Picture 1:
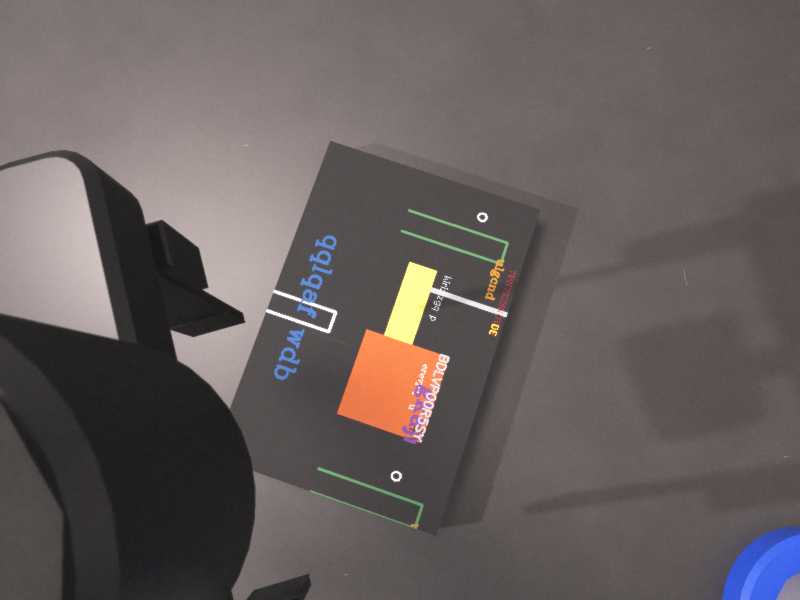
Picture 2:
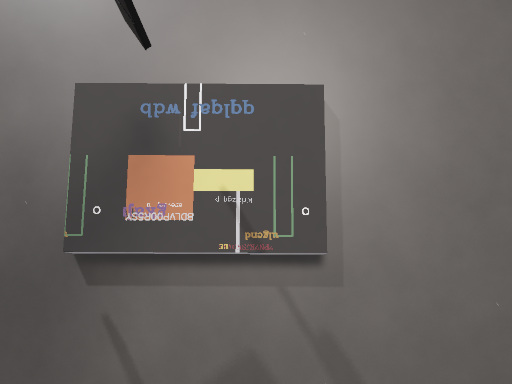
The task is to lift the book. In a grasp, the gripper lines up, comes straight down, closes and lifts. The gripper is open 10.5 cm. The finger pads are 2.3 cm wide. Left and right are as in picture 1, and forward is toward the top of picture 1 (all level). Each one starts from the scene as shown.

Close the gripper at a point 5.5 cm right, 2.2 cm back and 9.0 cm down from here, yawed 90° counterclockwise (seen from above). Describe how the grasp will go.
It slips out as the fingers close.

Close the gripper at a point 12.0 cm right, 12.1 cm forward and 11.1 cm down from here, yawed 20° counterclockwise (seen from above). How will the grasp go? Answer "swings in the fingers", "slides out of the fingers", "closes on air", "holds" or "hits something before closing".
hits something before closing

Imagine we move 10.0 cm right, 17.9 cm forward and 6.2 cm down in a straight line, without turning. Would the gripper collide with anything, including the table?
No

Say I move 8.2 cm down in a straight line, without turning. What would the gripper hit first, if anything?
The book

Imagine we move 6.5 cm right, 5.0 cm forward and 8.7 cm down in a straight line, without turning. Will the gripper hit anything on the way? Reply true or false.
true
